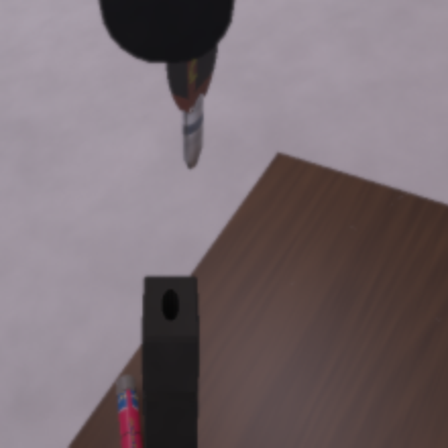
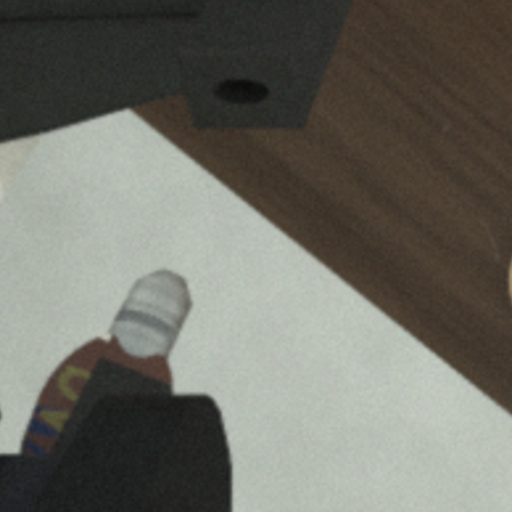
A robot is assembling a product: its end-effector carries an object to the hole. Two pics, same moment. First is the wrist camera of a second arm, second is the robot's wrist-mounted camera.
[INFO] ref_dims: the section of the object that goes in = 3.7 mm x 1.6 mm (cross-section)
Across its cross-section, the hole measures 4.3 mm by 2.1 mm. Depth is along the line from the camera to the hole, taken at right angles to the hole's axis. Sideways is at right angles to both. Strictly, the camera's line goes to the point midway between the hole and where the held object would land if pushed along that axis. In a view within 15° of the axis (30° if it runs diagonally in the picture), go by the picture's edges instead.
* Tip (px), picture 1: (192, 164)
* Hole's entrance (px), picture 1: (170, 304)
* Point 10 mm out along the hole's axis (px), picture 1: (170, 240)
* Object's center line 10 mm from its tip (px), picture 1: (193, 84)
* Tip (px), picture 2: (172, 276)
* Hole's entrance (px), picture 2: (241, 91)
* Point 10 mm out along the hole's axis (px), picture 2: (208, 158)
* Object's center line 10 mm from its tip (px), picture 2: (123, 374)
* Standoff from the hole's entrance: 0.0208 m
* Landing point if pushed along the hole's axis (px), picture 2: (244, 119)
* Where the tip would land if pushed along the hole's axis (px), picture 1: (190, 305)

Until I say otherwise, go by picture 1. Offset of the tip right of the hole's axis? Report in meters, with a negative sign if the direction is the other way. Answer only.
0.0024

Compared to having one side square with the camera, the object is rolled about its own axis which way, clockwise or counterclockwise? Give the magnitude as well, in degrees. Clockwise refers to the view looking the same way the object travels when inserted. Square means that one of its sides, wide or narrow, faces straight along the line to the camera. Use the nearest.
27° clockwise

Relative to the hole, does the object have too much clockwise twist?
Yes.

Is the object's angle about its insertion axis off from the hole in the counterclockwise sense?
No.
